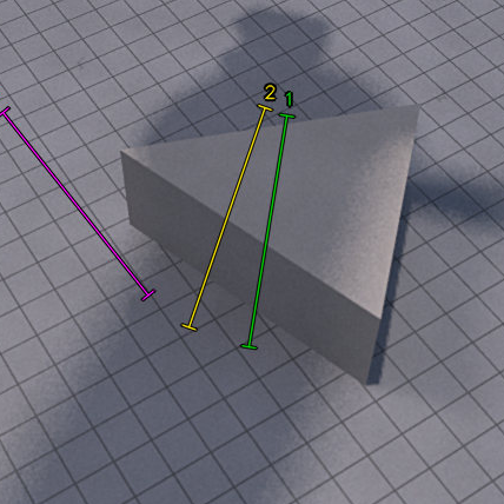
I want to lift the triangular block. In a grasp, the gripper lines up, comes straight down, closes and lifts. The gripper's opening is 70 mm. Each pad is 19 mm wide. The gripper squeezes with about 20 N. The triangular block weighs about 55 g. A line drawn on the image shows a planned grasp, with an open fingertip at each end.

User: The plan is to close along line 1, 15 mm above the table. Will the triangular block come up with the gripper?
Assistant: Yes
